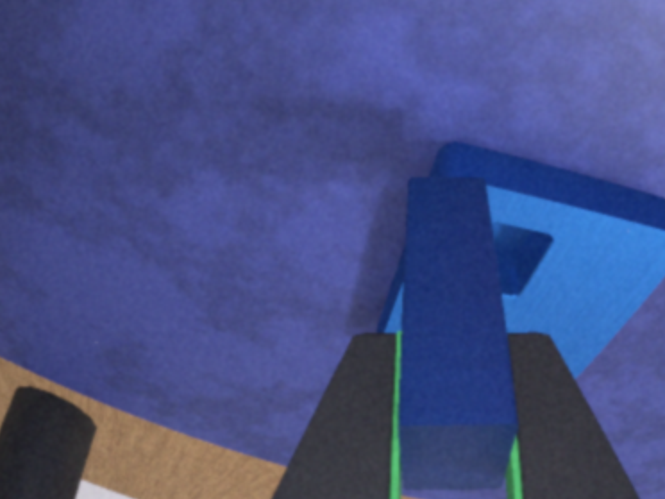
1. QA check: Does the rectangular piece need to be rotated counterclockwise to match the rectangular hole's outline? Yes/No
No
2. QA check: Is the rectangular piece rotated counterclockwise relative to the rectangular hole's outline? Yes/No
Yes
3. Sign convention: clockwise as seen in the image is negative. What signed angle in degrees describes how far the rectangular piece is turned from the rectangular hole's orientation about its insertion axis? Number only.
16
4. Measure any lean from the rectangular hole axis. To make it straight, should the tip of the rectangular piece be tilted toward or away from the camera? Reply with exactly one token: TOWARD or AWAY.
TOWARD
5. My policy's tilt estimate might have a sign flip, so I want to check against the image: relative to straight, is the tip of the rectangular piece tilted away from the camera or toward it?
The tip is tilted away from the camera.
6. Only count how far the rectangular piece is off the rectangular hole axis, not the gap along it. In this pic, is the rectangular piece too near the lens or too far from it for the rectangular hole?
Too near
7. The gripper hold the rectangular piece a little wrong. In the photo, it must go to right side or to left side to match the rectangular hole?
Right side
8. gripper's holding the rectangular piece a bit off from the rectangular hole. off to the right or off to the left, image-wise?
to the left
